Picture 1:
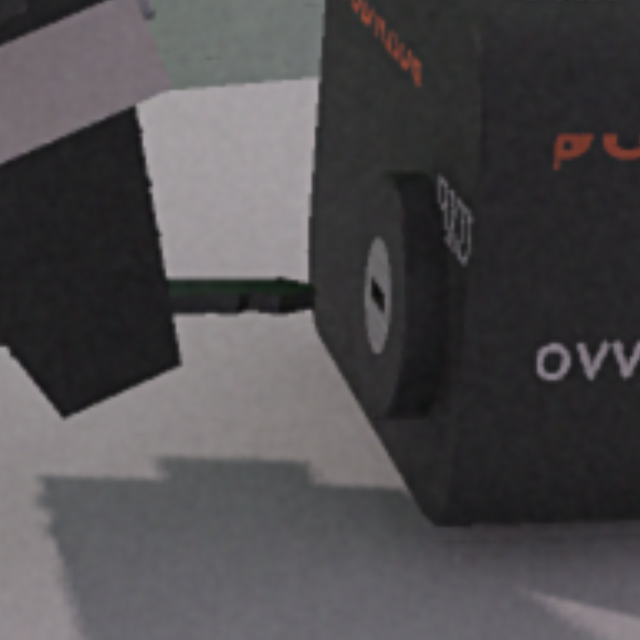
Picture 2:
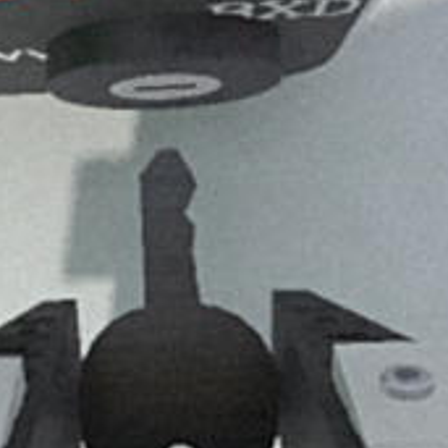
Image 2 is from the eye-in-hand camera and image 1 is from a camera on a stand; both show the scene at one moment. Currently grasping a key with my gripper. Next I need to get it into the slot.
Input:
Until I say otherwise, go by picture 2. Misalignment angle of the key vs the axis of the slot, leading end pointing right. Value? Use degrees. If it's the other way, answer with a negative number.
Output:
0
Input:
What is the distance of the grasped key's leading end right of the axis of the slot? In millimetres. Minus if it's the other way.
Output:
0.0
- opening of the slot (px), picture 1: (378, 295)
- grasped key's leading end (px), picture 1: (313, 296)
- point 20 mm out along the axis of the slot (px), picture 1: (200, 297)
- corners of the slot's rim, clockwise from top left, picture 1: (372, 275), (385, 295), (383, 315), (370, 296)
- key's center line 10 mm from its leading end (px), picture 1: (224, 297)
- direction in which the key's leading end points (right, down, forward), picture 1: [0.94, 0.03, 0.34]
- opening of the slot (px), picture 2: (165, 87)
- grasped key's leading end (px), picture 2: (167, 149)
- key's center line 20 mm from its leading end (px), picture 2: (174, 320)
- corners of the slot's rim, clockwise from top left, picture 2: (134, 86), (196, 83), (195, 87), (135, 91)
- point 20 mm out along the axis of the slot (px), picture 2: (172, 258)
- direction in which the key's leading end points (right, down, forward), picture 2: [-0.04, -1.00, -0.02]
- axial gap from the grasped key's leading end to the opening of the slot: 7.3 mm
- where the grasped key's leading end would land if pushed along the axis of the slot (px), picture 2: (165, 87)
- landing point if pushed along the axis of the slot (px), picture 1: (378, 295)
